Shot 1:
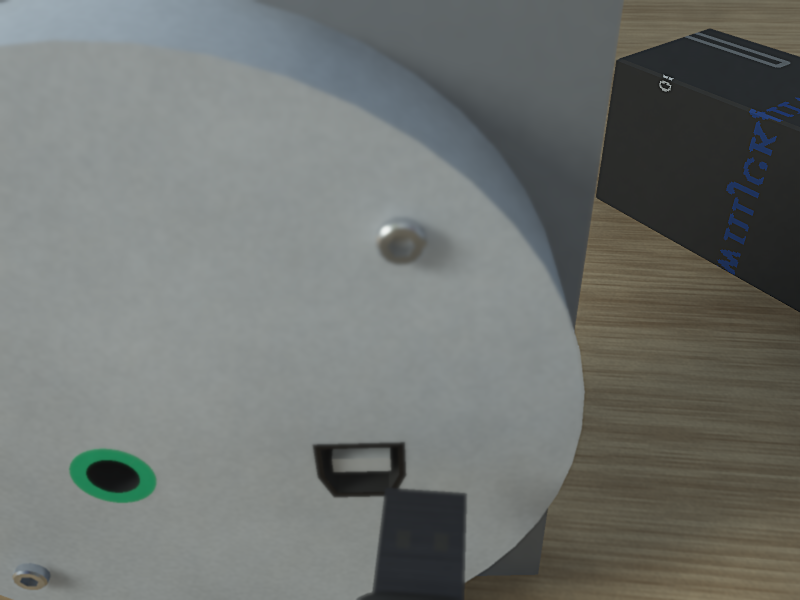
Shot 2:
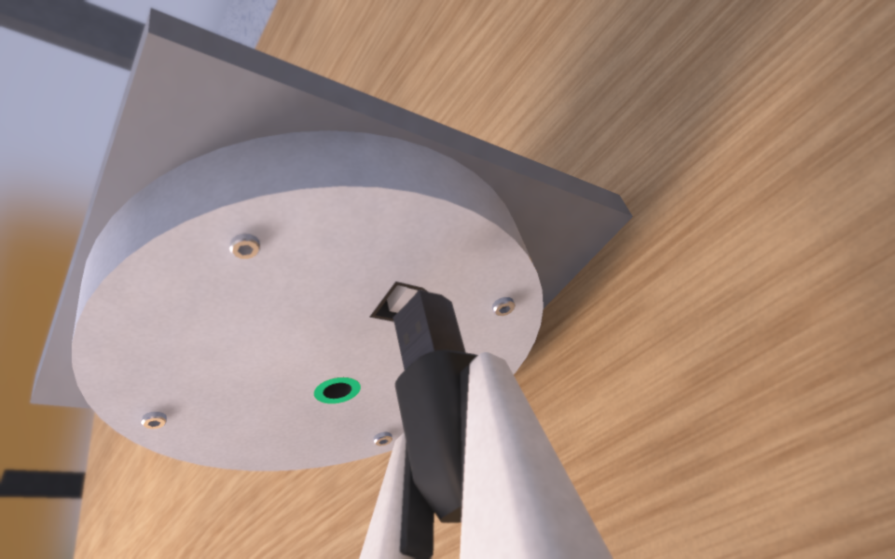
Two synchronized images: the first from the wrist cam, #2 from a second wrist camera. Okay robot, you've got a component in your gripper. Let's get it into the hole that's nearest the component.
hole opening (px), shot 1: (361, 470)
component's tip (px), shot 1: (425, 510)
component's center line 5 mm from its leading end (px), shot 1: (422, 554)
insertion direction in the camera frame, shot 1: [0.00, -0.62, 0.78]
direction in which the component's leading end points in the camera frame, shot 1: [0.09, -0.66, 0.75]
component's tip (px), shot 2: (424, 306)
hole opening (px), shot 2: (404, 304)
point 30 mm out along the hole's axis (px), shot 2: (444, 458)
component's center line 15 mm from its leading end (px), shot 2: (444, 388)
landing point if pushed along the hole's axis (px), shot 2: (415, 276)
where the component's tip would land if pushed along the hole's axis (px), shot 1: (423, 459)
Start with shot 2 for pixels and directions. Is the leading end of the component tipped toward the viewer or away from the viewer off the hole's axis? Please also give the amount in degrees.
5.7 degrees toward
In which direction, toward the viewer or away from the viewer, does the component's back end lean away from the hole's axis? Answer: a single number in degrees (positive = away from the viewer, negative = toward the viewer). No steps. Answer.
5.7
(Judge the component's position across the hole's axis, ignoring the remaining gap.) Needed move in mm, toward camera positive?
-6 mm
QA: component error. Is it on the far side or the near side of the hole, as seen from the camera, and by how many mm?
Near side, 6 mm
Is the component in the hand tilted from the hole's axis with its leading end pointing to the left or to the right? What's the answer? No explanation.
right
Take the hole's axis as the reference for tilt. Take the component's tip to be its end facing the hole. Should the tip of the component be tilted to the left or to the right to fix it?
The tip should be tilted to the left.
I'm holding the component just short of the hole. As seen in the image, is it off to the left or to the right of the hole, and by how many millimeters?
To the right, 3 mm
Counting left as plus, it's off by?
-3 mm
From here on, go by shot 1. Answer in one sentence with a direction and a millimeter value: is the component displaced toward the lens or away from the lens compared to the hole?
It is displaced 2 mm toward the lens.
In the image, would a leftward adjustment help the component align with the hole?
Yes
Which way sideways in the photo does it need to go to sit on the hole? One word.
left
